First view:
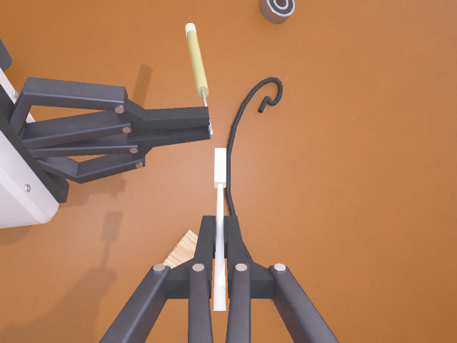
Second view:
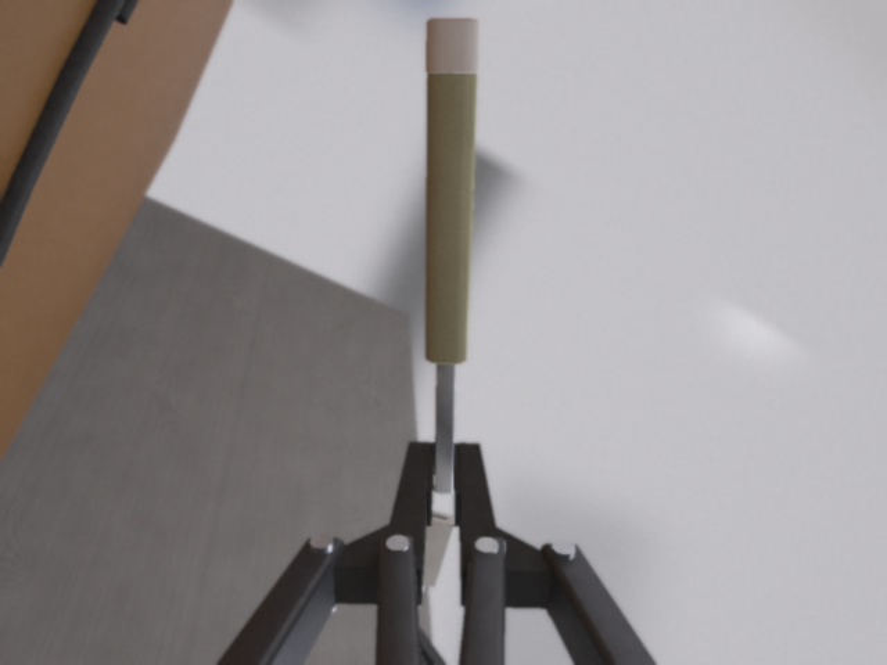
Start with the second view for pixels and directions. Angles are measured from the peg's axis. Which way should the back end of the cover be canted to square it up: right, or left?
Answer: It should be canted right.

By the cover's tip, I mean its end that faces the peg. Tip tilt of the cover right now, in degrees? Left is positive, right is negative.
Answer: -15°

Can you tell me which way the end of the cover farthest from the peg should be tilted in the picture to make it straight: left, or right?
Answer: Right

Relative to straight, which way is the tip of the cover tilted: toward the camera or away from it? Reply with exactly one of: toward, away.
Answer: away

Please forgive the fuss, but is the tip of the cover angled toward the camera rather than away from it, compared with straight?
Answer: No

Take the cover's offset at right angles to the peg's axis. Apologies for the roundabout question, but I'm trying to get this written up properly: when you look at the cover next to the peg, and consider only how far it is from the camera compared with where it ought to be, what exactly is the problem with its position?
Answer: It's too far from the camera

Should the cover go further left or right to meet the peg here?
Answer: right
